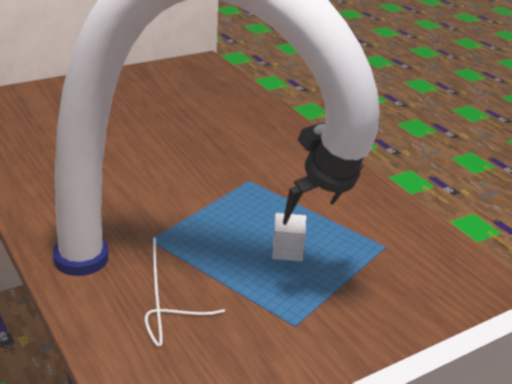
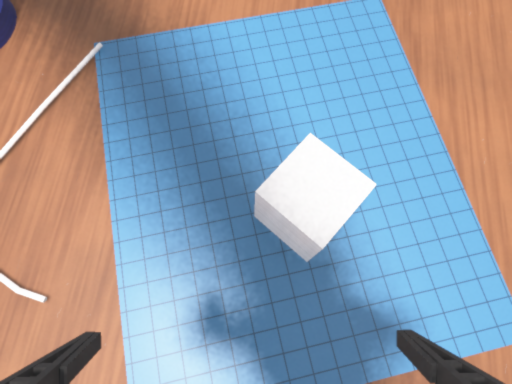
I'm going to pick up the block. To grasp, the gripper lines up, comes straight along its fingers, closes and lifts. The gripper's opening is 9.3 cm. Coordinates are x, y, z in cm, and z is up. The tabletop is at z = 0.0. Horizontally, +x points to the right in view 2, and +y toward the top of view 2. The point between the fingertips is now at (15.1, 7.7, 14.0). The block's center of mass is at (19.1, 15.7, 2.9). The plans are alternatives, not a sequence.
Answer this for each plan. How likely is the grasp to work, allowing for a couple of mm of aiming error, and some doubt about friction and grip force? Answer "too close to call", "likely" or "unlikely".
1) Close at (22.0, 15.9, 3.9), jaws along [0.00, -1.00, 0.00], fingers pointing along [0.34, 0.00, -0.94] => unlikely
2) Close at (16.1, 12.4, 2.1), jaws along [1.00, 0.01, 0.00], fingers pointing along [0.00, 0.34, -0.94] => unlikely
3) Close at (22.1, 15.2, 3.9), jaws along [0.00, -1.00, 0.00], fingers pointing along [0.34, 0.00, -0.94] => unlikely
